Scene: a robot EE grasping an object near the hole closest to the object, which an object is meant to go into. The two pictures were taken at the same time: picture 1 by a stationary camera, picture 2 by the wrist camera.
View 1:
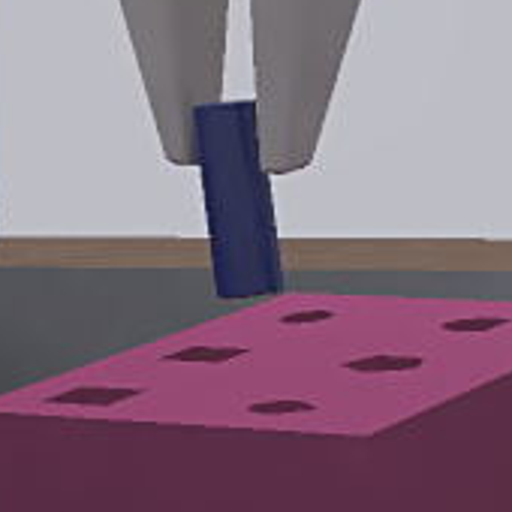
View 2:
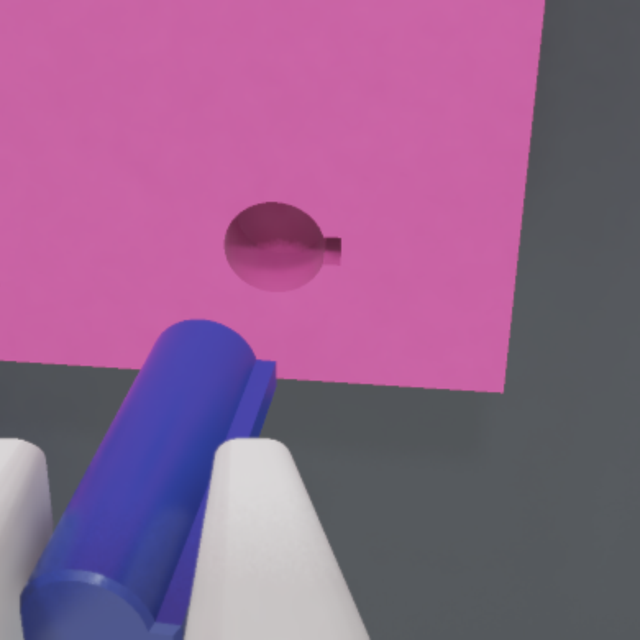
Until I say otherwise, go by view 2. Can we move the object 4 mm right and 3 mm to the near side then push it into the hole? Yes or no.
No. Swing the object's rear end 5.2 degrees right, pivoting on its leading end. Then make that move, and slide it straight in.
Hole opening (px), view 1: [279, 407]
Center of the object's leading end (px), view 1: [246, 294]
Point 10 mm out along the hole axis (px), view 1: [276, 348]
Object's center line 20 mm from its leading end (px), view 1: [230, 175]
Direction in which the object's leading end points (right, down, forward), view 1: [0.13, 0.99, 0.04]
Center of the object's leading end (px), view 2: [206, 363]
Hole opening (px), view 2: [274, 247]
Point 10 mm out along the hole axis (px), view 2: [263, 297]
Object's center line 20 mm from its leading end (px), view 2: [139, 511]
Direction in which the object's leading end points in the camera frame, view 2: [0.16, -0.39, 0.91]
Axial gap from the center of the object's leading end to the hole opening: 19 mm
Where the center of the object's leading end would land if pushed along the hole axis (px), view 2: [235, 260]
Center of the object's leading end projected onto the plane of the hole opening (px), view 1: [252, 408]
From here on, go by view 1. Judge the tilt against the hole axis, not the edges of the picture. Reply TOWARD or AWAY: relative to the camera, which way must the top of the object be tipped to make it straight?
TOWARD
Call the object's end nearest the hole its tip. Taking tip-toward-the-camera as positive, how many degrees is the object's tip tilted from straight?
2.7 degrees
